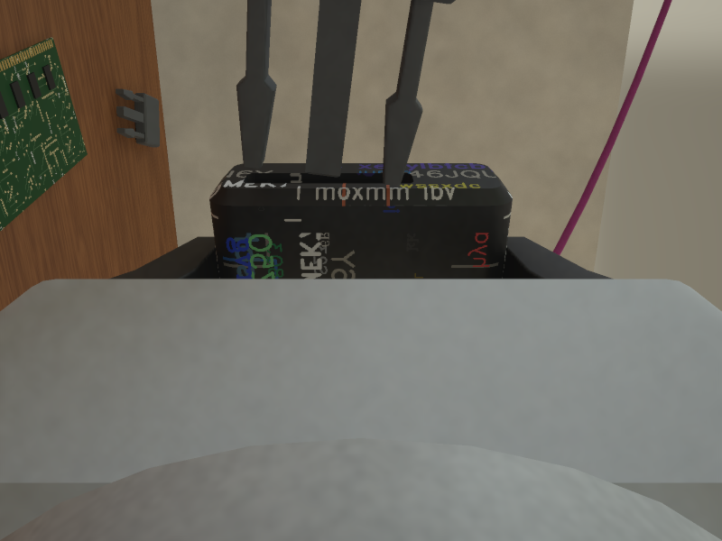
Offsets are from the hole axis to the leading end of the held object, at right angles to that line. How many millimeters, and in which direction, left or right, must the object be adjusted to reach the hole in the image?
1.0 mm, right
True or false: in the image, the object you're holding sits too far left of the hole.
True
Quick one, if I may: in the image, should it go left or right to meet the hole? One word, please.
right
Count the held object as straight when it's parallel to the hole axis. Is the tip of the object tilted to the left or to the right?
The tip is tilted to the left.
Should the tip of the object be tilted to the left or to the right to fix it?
The tip should be tilted to the right.
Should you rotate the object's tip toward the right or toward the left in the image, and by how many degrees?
Toward the right, 7°
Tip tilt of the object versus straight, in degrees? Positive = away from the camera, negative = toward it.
+6°
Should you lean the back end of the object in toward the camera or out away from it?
away
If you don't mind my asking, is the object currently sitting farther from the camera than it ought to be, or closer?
closer
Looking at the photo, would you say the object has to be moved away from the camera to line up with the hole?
Yes
